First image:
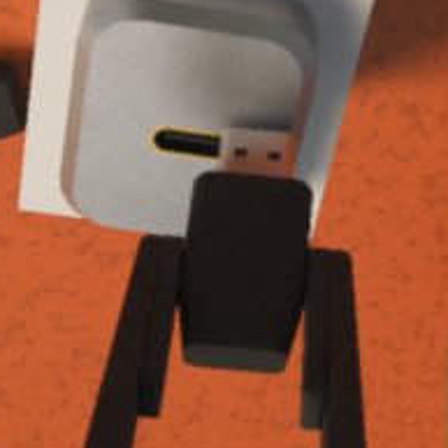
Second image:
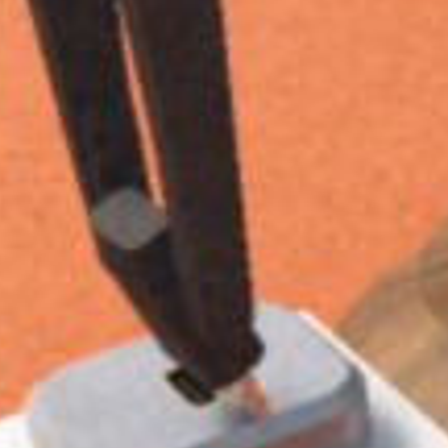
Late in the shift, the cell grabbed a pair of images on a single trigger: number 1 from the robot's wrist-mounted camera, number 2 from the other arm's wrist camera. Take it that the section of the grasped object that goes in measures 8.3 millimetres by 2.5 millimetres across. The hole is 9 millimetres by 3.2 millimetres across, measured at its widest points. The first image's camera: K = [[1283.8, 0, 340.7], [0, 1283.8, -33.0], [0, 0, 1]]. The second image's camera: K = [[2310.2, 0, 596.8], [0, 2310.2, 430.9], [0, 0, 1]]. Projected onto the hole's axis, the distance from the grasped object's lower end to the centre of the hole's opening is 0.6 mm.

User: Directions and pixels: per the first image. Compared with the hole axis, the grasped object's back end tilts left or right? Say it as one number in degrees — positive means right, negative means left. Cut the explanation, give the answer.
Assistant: -2
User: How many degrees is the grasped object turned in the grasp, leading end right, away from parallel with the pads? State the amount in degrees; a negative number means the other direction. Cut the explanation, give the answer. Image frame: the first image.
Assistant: 1
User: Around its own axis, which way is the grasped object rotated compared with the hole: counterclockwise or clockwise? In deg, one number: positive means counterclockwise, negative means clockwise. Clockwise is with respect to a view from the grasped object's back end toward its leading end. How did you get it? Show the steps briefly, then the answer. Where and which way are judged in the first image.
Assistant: Across its leading end, its midline runs from (222, 130) to (296, 138)
Matched to the hole, that would run from (223, 128) to (295, 140)
So it's rolled about 6° counterclockwise
=> 6
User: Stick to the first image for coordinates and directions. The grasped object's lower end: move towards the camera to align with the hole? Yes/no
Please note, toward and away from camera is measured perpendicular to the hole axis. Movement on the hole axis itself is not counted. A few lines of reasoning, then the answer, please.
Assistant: The first image: leading end at (259, 134), hole at (193, 143)
The second image: leading end at (246, 400), hole at (191, 386)
Let g be the gap along the axis, d the offset away from the first image's camera, and s the offset to the right in the first image
s ≈ 7.2 mm
In the first image it looks -1.8 mm out along the axis: 0.63 g + 0.78 d - 0.03 s = -1.8
In the second image it looks -2.4 mm out along the axis: 0.85 g - 0.22 d - 0.48 s = -2.4
Solving: g = 0.6 mm, d = -2.5 mm
=> no
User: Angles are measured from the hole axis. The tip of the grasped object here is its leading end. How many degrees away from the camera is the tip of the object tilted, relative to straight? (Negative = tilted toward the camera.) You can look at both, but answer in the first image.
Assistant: -20°
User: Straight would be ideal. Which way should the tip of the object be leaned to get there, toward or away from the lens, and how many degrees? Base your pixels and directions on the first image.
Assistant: Away from the lens, 20°
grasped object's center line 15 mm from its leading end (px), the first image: (245, 258)
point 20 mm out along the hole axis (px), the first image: (177, 272)
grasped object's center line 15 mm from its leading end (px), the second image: (180, 298)
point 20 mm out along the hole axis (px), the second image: (160, 219)
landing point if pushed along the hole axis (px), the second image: (247, 404)
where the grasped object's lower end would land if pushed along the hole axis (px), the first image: (259, 131)
